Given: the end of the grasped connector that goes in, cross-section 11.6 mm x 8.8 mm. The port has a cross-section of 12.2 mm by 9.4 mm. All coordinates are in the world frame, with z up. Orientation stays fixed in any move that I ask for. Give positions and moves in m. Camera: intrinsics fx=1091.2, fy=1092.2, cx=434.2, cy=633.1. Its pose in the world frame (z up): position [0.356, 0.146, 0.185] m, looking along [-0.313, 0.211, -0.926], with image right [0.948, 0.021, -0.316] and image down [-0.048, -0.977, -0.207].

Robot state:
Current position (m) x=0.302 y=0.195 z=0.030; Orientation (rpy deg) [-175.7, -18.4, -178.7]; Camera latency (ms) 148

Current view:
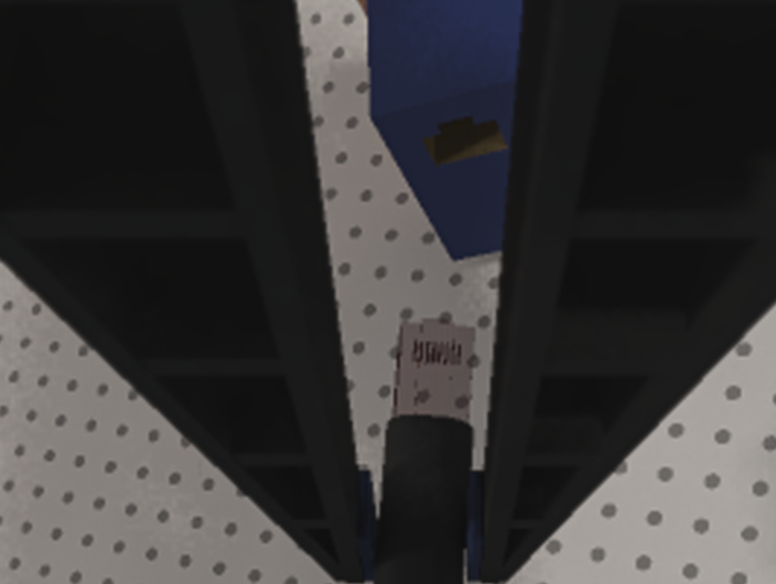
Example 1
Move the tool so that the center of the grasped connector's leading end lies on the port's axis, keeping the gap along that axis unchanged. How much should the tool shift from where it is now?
x=0.006 y=0.000 z=0.000
